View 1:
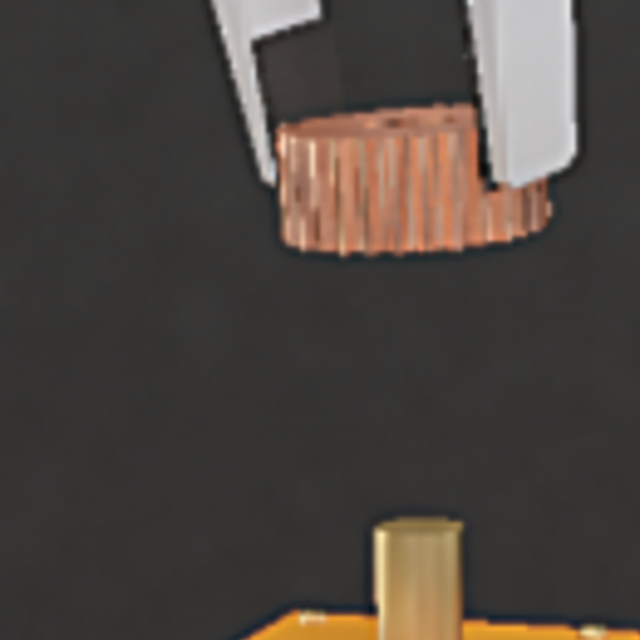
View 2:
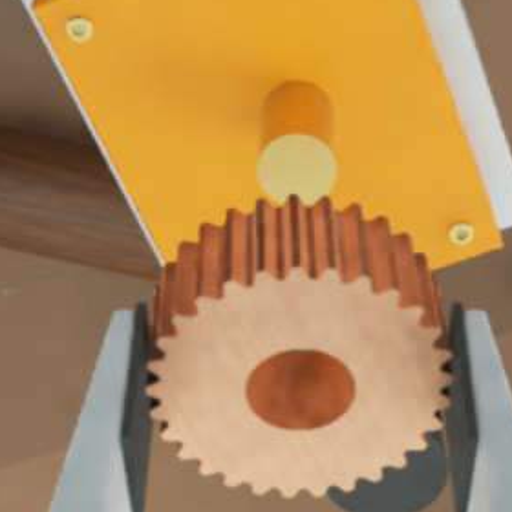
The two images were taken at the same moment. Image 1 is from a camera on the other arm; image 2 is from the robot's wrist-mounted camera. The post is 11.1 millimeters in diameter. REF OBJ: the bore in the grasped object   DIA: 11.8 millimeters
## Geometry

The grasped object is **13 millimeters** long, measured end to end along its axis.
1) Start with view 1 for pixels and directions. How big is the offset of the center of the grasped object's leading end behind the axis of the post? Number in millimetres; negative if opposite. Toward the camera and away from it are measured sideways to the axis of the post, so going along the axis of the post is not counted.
0.1
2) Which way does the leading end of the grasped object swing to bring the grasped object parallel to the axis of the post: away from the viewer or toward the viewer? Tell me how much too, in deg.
toward, 6°
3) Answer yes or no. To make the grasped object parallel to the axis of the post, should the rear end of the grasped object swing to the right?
yes
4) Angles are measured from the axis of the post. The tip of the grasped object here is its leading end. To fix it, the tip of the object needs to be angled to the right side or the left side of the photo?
It needs to be angled to the left side.
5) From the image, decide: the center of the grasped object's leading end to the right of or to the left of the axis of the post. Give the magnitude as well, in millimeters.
right, 0.1 mm
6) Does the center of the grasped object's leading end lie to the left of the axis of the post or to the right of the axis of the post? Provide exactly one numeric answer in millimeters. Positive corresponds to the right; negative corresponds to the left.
0.1
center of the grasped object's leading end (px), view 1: (416, 229)
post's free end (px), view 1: (419, 526)
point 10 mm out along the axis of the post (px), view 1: (418, 449)
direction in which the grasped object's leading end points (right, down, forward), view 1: [0.07, 0.93, 0.35]
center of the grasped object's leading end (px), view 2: (296, 314)
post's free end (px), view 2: (297, 170)
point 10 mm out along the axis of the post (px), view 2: (296, 203)
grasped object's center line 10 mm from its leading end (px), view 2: (299, 371)
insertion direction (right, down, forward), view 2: [0.00, -0.53, 0.85]
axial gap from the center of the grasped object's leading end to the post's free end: 37.4 mm
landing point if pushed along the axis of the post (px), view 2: (297, 169)
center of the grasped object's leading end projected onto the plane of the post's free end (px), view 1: (420, 526)
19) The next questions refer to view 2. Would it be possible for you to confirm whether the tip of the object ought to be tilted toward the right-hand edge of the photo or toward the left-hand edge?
It ought to be tilted toward the right-hand edge.
